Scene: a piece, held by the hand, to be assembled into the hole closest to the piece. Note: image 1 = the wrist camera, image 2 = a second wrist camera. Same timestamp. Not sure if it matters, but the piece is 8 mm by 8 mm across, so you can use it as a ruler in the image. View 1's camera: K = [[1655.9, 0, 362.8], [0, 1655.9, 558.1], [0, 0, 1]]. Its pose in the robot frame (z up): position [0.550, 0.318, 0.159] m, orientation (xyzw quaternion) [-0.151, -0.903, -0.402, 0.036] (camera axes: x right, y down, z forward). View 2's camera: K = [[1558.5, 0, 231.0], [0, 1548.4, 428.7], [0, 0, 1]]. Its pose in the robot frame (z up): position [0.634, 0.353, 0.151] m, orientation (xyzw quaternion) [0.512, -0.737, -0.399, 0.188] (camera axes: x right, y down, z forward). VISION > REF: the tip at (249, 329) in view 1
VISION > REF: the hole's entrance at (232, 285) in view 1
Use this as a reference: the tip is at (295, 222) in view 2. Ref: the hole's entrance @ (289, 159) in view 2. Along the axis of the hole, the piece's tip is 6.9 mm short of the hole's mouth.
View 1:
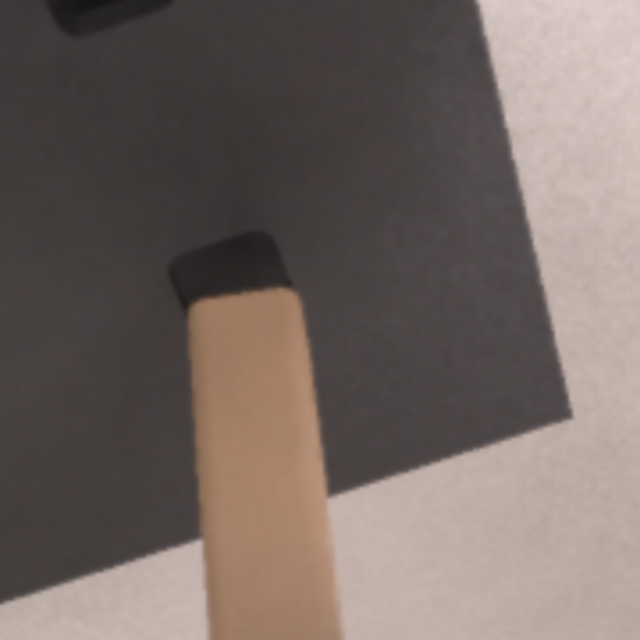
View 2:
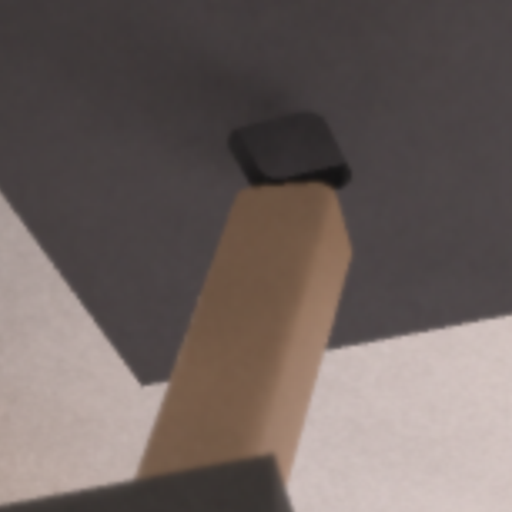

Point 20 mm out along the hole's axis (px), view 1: (271, 463)
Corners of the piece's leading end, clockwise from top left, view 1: (193, 302), (290, 287), (303, 356), (210, 370)
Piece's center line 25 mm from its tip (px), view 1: (275, 604)
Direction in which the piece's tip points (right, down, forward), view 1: [-0.11, -0.78, 0.62]
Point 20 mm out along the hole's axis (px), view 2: (259, 345)
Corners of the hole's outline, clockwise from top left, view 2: (219, 132), (319, 106), (358, 184), (262, 207)
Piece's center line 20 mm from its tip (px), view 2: (236, 407)
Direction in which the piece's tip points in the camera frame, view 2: [0.23, -0.73, 0.65]
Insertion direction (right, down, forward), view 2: [0.13, -0.78, 0.61]
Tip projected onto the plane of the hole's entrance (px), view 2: (304, 161)
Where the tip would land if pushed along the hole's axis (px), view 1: (236, 272)
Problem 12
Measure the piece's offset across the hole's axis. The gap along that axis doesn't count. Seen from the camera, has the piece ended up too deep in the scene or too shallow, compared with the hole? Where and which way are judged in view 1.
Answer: Too shallow
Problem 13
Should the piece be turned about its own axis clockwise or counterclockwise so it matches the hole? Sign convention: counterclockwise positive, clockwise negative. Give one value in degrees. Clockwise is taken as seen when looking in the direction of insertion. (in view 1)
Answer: 8
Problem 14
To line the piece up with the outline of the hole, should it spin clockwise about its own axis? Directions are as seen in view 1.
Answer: No
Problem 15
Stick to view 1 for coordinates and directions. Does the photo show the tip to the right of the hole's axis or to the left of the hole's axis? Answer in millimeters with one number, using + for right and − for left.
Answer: 0.5
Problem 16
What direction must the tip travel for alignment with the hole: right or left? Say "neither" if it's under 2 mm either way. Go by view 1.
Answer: neither
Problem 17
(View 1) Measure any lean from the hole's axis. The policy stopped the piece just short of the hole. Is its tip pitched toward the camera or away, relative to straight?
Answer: Its tip is pitched toward the camera.
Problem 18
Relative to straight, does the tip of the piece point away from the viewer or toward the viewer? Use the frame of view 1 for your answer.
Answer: toward
